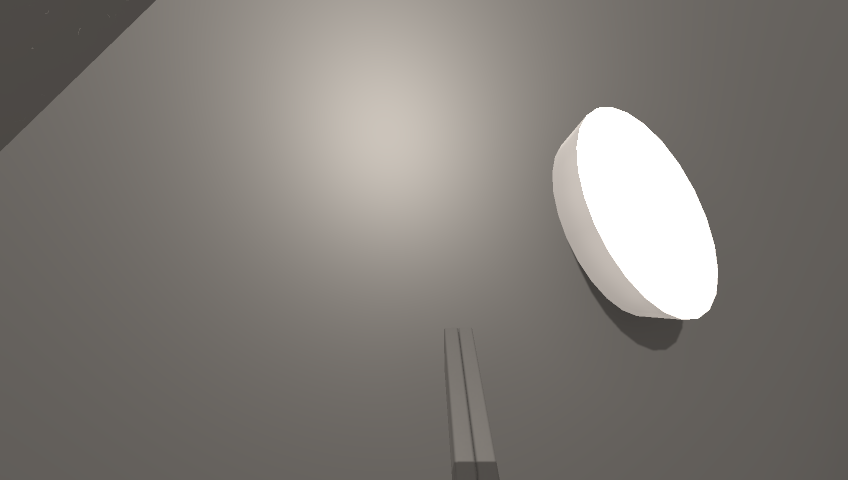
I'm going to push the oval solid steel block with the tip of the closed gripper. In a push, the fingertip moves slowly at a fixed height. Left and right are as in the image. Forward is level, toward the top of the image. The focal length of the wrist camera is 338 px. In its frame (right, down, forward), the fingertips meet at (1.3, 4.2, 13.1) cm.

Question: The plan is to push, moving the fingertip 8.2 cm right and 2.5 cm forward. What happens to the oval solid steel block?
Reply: It slides, and turns counterclockwise by about 25° (seen from above).

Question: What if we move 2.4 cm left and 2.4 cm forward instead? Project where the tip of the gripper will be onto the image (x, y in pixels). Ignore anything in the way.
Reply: (395, 285)
